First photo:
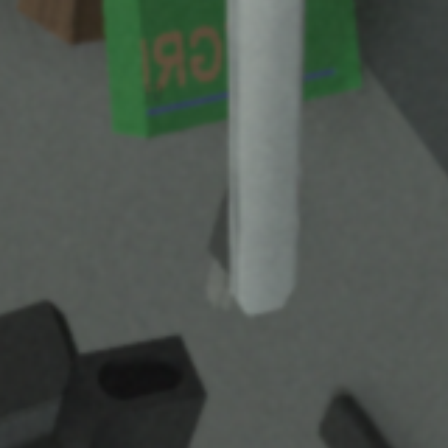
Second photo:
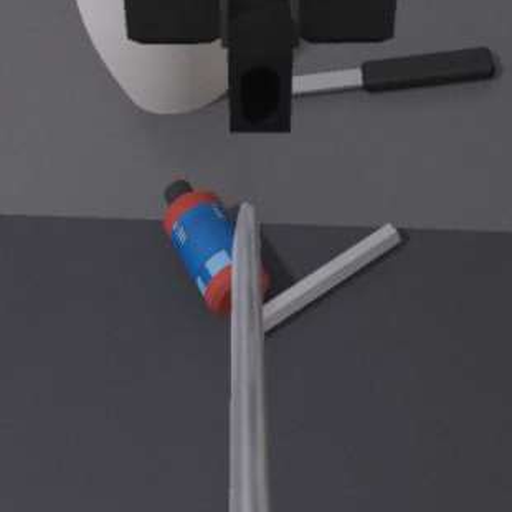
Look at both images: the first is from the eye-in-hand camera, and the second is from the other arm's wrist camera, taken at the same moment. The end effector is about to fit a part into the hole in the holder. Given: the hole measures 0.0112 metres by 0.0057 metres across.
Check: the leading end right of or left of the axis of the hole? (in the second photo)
Left

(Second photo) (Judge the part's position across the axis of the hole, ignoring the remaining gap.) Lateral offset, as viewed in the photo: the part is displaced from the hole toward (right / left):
Left

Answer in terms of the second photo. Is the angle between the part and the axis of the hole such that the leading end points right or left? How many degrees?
Left, 1°

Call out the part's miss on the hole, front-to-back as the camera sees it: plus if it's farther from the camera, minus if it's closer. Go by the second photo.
+13.1 mm

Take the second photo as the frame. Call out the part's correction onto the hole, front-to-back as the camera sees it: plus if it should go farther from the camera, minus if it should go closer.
-13.1 mm

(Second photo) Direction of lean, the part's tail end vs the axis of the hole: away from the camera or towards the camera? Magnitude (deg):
Towards, 16°

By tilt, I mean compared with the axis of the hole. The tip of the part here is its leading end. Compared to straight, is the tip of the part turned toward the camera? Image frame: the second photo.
No

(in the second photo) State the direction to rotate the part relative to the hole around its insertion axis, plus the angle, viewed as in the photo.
counterclockwise, 9°

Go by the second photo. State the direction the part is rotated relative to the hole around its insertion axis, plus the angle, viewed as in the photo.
clockwise, 9°
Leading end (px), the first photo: (264, 305)
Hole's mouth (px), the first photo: (140, 374)
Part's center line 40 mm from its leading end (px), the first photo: (266, 61)
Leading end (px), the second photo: (245, 216)
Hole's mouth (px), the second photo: (260, 96)
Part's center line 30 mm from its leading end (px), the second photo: (247, 381)
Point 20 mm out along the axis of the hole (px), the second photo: (260, 205)
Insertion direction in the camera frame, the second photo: [0.01, -0.64, 0.77]
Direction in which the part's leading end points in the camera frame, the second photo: [-0.02, -0.41, 0.91]
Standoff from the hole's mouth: 11.3 mm
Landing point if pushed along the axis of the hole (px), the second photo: (245, 159)
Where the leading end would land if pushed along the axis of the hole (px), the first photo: (241, 369)

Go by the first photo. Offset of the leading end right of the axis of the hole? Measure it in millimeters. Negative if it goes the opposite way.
11.5

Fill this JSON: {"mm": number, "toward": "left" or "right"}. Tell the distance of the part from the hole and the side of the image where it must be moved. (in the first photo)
{"mm": 11.5, "toward": "left"}

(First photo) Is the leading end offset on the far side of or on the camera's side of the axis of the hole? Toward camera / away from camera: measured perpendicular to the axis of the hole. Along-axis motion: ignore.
Far side

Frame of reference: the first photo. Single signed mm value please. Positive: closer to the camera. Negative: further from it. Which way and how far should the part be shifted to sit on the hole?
6.5
